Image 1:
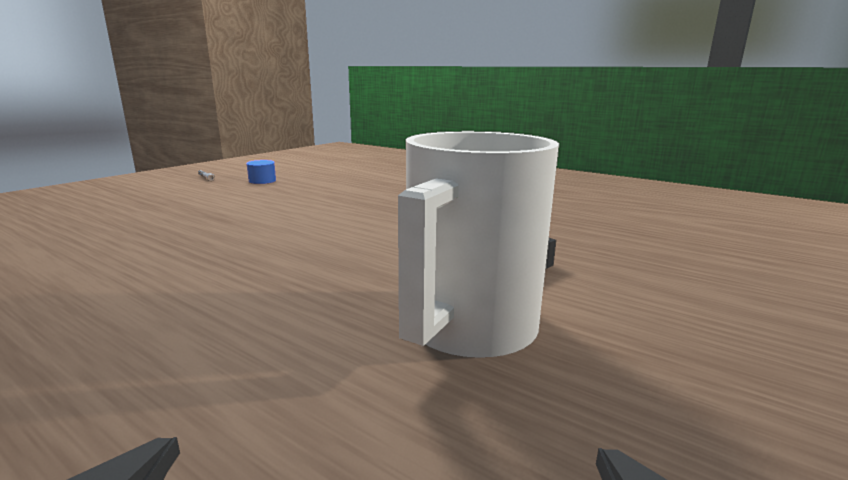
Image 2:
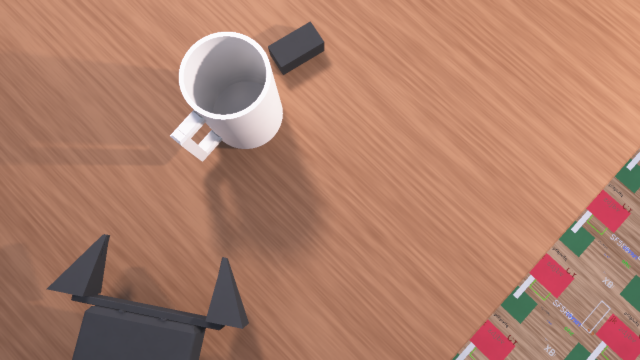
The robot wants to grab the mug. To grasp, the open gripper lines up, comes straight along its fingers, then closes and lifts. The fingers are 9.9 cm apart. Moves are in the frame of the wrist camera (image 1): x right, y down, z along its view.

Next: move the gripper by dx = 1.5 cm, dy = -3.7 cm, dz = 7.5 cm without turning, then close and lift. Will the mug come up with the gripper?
No

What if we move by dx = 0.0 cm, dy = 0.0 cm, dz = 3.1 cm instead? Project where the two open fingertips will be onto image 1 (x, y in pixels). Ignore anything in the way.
[232, 401] and [558, 409]

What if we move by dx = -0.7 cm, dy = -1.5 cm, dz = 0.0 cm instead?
[150, 383] and [567, 393]

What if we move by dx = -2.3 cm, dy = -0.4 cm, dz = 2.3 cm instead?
[141, 397] and [486, 405]
